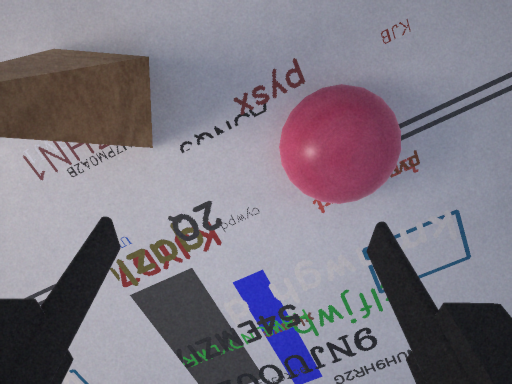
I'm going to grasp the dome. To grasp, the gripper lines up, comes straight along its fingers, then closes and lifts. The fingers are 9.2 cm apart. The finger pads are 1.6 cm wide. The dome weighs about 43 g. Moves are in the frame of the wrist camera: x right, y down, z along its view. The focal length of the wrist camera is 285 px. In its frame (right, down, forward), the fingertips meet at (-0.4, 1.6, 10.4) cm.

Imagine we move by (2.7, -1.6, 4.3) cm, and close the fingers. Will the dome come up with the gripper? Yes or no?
No
